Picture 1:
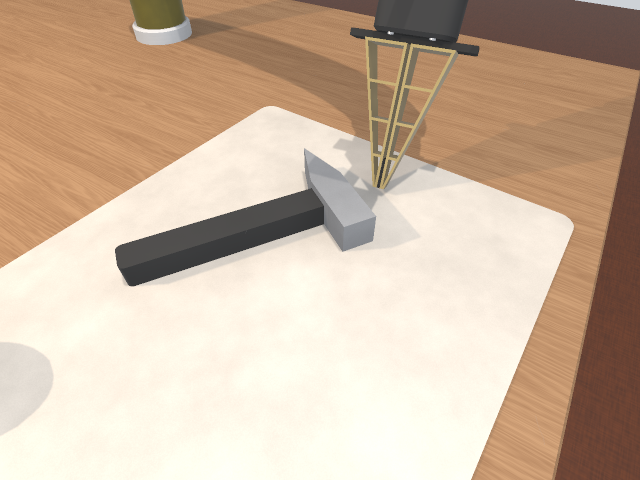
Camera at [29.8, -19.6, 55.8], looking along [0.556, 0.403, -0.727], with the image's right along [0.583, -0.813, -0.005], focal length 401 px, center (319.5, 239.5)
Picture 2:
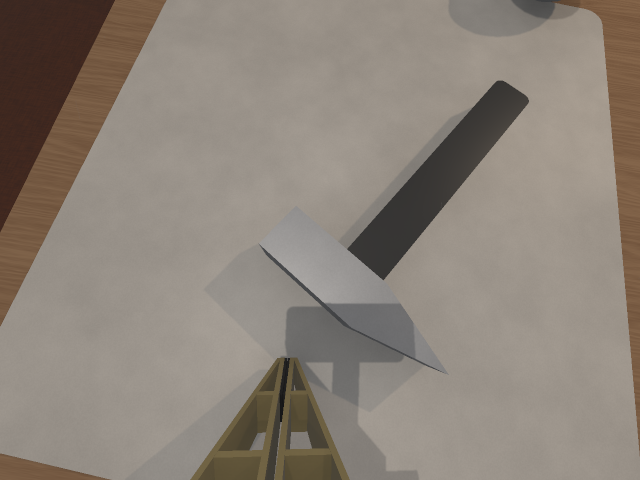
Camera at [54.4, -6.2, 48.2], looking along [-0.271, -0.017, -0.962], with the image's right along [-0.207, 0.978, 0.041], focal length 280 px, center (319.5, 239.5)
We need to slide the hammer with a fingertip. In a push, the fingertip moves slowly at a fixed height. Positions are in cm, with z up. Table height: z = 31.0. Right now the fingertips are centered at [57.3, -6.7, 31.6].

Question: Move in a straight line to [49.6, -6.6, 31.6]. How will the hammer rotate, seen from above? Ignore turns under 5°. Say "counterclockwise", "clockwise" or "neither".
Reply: clockwise

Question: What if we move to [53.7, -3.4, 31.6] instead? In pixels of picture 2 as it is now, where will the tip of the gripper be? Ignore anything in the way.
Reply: [358, 314]

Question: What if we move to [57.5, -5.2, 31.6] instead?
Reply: [313, 379]

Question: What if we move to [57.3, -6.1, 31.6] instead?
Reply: [298, 372]

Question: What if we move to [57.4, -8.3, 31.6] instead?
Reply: [257, 364]
